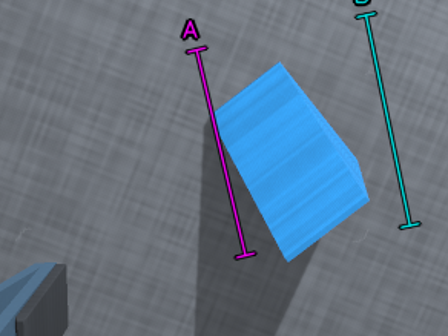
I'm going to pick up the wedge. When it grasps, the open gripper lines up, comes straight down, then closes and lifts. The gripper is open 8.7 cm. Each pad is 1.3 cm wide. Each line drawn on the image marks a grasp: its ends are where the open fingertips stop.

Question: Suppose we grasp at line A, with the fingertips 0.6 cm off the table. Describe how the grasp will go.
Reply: It slips out of the fingers as they lift.
